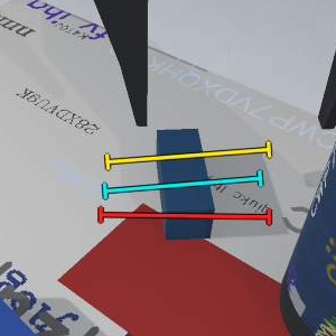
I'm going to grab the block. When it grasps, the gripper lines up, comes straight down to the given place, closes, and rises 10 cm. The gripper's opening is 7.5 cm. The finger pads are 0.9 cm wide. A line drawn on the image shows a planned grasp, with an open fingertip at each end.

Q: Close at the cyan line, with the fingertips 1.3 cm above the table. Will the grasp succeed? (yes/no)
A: yes
